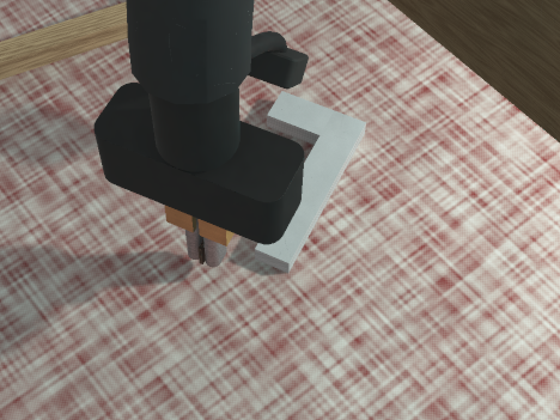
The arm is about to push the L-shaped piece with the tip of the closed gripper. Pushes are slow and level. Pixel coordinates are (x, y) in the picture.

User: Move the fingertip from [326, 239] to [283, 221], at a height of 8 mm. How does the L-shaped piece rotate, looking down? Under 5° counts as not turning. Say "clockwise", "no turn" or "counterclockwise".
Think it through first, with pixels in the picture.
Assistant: In the picture, it goes mostly left.
The center of mass is at [309, 171].
The push's line passes below the center of mass.
Pushing left, below the center of mass, turns it clockwise.
Answer: clockwise
